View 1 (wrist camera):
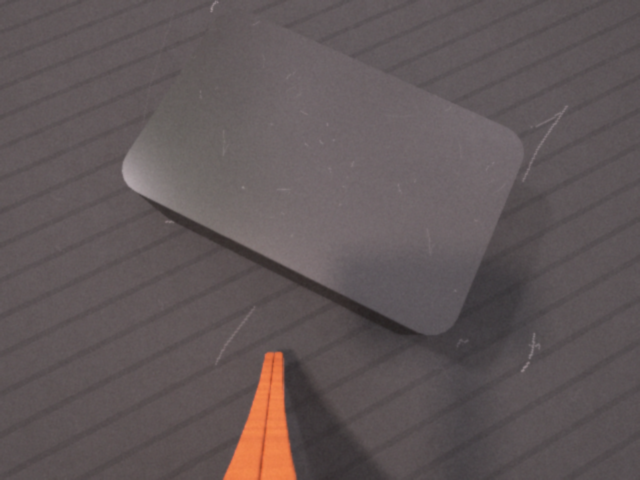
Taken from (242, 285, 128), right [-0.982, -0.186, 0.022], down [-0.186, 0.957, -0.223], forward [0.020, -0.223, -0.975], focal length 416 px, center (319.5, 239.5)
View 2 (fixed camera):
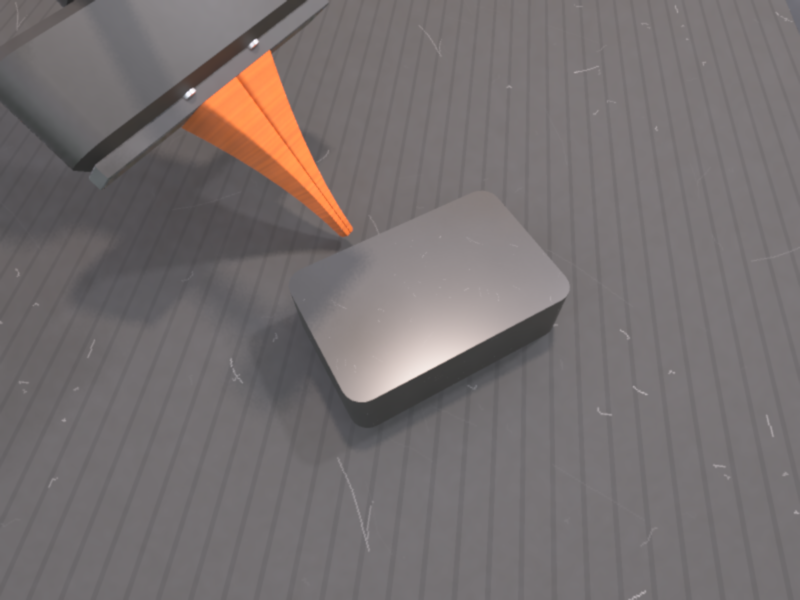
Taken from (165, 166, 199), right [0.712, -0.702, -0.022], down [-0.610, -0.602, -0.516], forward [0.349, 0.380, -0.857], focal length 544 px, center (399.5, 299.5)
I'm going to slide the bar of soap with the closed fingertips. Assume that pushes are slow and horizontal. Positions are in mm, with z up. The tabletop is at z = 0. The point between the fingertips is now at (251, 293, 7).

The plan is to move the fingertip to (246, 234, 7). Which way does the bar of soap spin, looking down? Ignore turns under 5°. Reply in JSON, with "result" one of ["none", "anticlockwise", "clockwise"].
{"result": "none"}
